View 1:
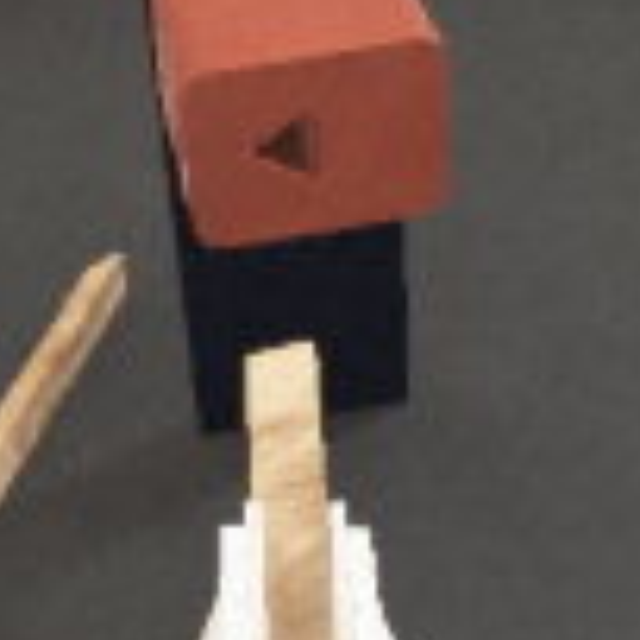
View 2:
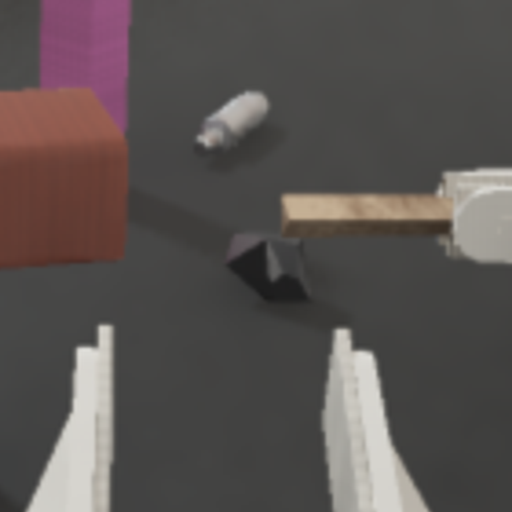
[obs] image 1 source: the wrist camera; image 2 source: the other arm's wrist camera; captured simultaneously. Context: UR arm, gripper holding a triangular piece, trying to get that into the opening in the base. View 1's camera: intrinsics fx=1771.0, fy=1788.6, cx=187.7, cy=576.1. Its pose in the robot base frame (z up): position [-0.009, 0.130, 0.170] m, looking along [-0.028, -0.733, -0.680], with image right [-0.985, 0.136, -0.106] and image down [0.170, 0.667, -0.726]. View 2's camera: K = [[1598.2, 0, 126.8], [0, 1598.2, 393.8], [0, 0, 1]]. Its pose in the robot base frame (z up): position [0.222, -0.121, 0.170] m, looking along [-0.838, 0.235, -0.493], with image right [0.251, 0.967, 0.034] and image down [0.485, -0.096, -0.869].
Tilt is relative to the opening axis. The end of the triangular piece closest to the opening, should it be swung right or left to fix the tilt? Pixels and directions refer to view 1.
It should be swung left.
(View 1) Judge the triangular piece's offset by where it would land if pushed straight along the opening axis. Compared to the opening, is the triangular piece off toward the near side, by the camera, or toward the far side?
Toward the far side, 5.6 mm.
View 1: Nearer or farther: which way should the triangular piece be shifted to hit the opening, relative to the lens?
Nearer
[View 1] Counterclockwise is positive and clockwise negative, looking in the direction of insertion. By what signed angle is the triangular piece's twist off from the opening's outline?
-19°
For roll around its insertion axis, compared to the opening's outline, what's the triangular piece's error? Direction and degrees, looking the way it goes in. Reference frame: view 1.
Clockwise 19°
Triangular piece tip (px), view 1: (285,363)
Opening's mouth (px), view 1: (292,148)
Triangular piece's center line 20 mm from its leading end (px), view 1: (292,486)
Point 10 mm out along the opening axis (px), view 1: (308,192)
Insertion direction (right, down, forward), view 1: [-0.14, -0.67, 0.73]
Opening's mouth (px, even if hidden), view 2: (108,176)
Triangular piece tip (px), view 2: (284,217)
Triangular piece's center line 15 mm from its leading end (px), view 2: (365,217)
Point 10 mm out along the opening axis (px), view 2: (162,173)
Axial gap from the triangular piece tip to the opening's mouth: 31.2 mm
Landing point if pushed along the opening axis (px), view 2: (117,229)
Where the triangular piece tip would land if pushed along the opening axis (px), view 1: (240,212)
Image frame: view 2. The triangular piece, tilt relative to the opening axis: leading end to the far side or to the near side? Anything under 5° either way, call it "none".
Far side
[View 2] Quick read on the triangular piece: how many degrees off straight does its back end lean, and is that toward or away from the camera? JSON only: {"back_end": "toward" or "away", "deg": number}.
{"back_end": "toward", "deg": 7}
